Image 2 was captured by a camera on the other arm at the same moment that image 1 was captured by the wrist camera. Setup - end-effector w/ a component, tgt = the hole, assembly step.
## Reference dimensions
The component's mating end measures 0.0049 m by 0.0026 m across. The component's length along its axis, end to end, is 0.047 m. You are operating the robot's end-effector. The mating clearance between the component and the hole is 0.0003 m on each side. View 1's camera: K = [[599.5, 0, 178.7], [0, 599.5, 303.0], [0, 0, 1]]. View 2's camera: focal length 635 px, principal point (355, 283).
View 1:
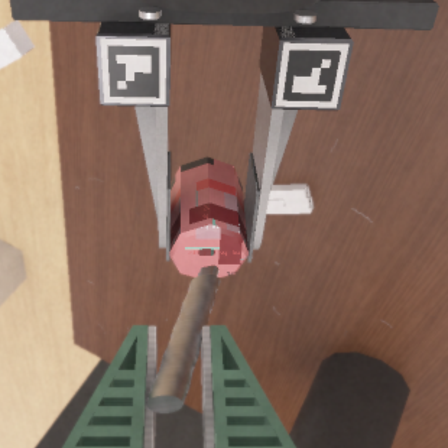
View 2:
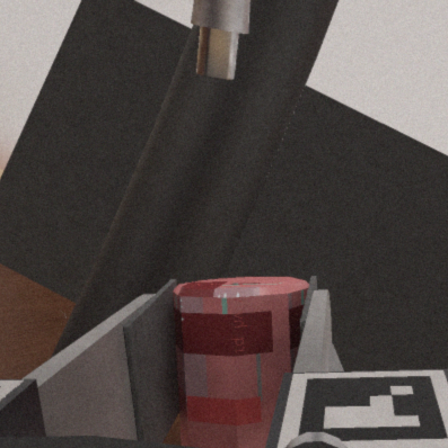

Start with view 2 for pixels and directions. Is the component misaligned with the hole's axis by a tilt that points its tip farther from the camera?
Yes
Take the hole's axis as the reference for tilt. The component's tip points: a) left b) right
a
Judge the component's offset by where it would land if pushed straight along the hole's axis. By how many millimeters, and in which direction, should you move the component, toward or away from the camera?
24.3 mm away from the camera
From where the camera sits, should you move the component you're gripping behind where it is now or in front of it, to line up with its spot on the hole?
Behind
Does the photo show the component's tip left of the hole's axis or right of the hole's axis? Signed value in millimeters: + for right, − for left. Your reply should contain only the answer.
-3.0
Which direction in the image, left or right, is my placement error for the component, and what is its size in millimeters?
Left, 3.0 mm
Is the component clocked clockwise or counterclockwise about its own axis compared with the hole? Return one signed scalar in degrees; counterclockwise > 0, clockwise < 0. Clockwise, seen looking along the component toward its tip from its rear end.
21
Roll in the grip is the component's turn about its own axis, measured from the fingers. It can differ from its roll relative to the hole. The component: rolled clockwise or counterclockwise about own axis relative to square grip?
Counterclockwise
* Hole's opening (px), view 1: (206, 252)
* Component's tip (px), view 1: (209, 270)
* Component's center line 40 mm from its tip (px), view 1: (173, 376)
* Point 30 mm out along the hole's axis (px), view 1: (209, 332)
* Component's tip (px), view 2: (215, 76)
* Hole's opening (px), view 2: (245, 283)
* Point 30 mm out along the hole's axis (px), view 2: (237, 106)
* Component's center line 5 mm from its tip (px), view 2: (219, 35)
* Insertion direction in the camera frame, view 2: [0.03, 0.99, 0.10]
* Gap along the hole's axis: 29.7 mm
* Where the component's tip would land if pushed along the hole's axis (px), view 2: (226, 301)
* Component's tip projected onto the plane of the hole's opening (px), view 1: (205, 189)
